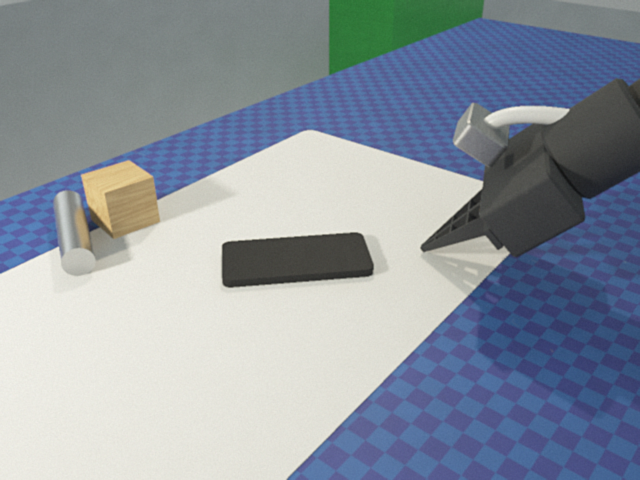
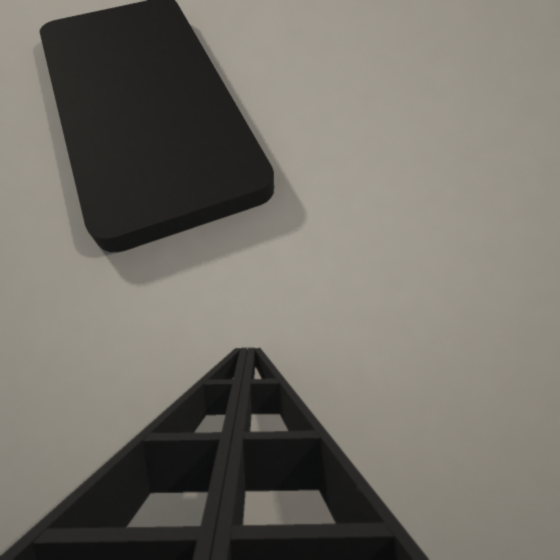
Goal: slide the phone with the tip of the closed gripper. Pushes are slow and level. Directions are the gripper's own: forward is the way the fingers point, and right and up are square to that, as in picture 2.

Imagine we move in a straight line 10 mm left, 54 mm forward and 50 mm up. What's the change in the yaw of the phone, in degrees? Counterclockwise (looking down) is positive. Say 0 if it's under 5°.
7
